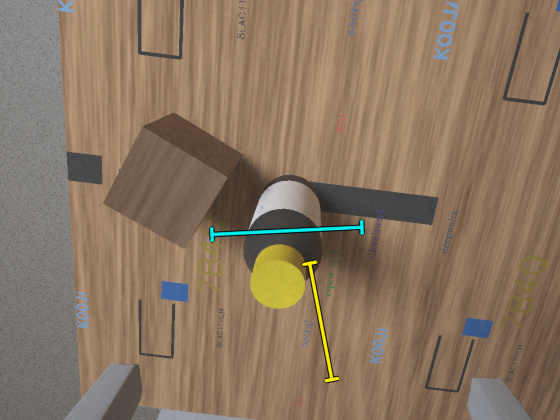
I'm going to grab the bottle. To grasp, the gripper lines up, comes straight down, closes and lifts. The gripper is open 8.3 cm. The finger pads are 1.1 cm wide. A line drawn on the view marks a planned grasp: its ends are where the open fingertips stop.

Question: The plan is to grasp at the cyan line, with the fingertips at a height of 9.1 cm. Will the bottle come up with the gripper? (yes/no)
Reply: no
